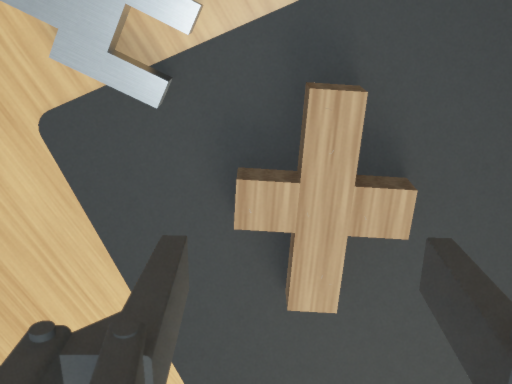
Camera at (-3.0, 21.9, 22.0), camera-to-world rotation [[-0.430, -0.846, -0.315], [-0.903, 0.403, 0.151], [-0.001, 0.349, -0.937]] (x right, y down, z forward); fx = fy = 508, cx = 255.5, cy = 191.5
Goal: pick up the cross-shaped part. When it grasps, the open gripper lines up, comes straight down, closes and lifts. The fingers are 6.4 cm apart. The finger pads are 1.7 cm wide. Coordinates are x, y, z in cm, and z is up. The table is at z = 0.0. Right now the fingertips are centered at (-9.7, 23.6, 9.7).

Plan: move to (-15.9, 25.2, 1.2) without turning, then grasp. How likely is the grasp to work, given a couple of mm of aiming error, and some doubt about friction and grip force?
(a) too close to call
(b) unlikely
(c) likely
c

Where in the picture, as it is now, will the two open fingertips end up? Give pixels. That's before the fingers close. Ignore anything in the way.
(242, 295) and (378, 296)

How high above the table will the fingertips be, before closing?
1.2 cm
